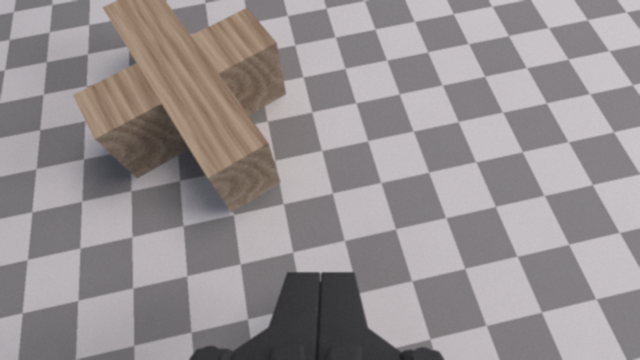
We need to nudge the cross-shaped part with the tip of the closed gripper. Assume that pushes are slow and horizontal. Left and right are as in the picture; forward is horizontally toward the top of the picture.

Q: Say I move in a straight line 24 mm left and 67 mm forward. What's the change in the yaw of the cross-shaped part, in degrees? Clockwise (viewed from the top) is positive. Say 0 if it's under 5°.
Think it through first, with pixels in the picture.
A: The push goes from [321, 288] to [249, 84].
In the picture, it goes mostly up.
The center of mass is at [191, 94]. Projected to the push's height, it's at [183, 80].
The push's line passes right of the center of mass.
Pushing up, right of the center of mass, turns it counterclockwise.
Answer: -18

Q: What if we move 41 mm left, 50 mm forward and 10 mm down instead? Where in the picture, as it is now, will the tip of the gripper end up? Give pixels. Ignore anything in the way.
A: [202, 144]
